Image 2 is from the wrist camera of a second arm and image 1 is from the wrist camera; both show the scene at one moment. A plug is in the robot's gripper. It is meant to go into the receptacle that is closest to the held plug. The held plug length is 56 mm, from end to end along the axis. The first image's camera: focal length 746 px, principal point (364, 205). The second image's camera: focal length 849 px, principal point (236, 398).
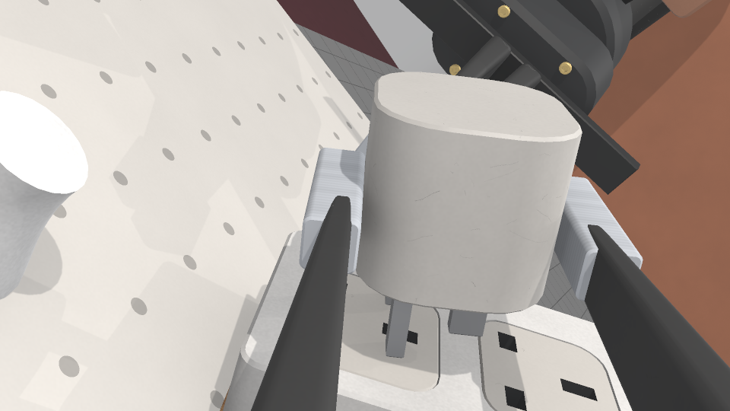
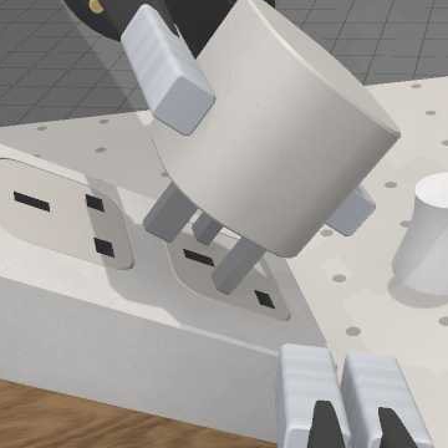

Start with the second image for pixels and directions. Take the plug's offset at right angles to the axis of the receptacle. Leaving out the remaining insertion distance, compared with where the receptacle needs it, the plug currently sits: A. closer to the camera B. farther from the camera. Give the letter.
A
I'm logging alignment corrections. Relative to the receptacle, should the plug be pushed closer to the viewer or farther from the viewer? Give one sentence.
It should be pushed farther from the viewer.
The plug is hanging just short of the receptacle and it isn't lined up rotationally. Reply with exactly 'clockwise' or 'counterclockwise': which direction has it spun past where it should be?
counterclockwise
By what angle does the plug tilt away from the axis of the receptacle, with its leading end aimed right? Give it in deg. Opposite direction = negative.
-10
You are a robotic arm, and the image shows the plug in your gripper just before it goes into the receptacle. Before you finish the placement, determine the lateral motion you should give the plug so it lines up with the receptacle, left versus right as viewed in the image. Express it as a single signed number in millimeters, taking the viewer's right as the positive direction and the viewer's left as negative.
+12.5 mm
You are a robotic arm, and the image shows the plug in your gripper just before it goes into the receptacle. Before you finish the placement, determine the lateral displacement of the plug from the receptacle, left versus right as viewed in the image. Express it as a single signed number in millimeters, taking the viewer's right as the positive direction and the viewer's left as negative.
-12.5 mm
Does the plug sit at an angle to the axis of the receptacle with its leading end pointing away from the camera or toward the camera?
Toward
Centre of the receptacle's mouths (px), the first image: (369, 323)
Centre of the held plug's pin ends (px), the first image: (433, 328)
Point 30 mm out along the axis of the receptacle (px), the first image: (410, 214)
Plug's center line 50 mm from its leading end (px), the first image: (469, 127)
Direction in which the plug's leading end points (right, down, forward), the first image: [-0.12, 0.91, 0.39]
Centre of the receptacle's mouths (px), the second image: (223, 266)
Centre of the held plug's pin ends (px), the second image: (179, 245)
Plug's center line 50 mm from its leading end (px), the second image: (307, 83)
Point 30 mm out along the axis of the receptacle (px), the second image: (278, 167)
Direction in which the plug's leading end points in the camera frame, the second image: [-0.61, 0.66, 0.43]
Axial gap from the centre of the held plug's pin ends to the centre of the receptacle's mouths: 0.0026 m
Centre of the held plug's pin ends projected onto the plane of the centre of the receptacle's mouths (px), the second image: (175, 254)
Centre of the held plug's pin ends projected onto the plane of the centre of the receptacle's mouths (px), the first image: (429, 336)
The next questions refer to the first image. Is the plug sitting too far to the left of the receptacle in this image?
No
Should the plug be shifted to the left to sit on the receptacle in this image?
Yes
